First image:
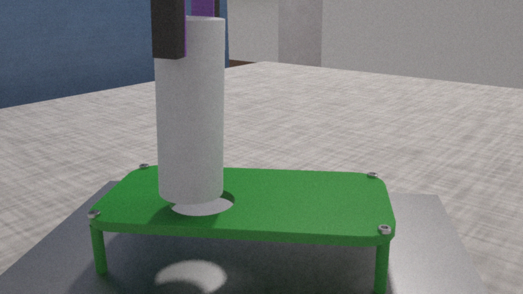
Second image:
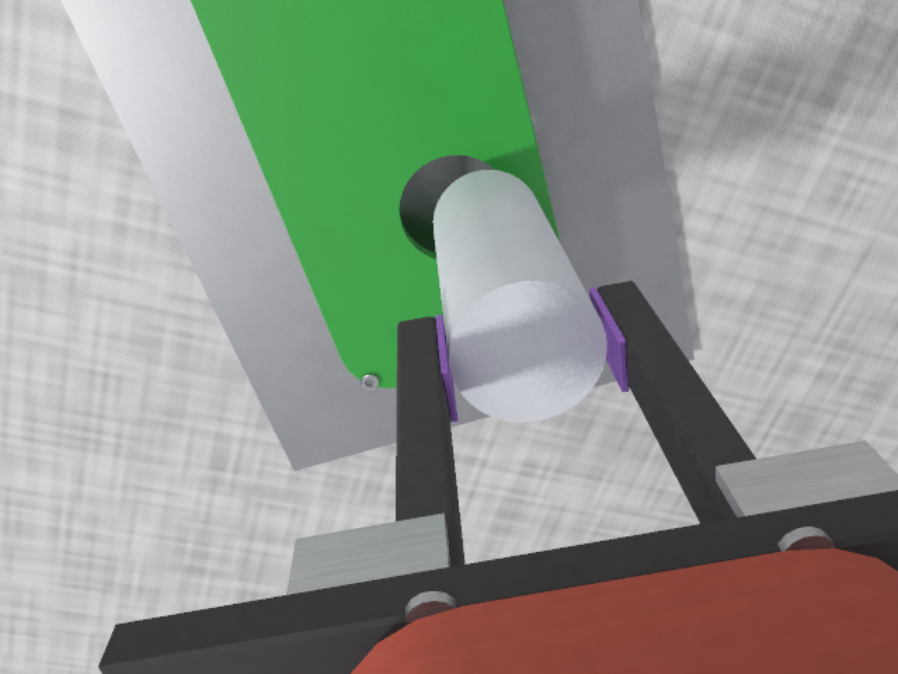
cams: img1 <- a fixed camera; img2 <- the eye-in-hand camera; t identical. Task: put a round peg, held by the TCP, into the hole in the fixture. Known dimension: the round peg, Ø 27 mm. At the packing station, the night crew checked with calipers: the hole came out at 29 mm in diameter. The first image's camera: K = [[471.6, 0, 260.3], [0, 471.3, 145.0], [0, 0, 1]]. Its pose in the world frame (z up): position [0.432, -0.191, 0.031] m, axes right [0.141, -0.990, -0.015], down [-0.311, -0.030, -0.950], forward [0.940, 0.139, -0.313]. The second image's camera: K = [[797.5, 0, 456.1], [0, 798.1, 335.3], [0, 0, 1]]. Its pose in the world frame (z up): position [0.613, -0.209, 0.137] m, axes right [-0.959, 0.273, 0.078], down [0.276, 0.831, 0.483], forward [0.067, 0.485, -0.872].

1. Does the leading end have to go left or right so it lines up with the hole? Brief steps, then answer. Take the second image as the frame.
Leading end at (487, 223), hole at (455, 210)
Gap along the axis ≈ 7.8 mm
Pushed straight in, it lands at (483, 212)
Its miss has a component of 26.8 px right
Scale that way ≈ 3.88 px/mm
Offset = 26.8 / 3.88 = 6.9 mm
=> left
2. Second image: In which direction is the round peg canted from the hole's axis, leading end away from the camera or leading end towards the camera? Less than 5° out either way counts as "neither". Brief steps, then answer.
Leading end at (487, 223)
50 mm back along its center line: (512, 303)
If it were straight, that would be at (515, 315)
The difference has a component of 11.9 px towards the camera
At about 4.53 px/mm, that's 11.9 / 4.53 = 2.6 mm
Its back end leans asin(2.6 / 50) = 3° that way, so its leading end points away from the camera
=> neither
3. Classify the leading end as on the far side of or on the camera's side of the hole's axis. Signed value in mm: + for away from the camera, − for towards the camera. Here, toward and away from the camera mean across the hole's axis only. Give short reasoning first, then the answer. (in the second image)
The second image: leading end at (487, 223), hole at (455, 210)
The first image: leading end at (191, 190), hole at (202, 201)
Let g be the gap along the axis, d the offset away from the second image's camera, and s the offset to the right in the second image
s ≈ 6.9 mm
In the second image it looks 4.8 mm out along the axis: 0.35 g + 0.94 d - 0.04 s = 4.8
In the first image it looks 4.7 mm out along the axis: 0.91 g + 0.13 d - 0.4 s = 4.7
Solving: g = 7.8 mm, d = 2.5 mm
=> 2.5
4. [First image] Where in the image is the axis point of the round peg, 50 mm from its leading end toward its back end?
(190, 74)
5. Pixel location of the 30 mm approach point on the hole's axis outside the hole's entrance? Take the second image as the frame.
(465, 256)
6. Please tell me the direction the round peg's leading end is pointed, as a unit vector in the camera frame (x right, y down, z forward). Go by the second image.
[-0.06, -0.44, 0.90]
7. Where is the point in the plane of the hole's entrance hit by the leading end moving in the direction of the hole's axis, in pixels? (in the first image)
(192, 207)
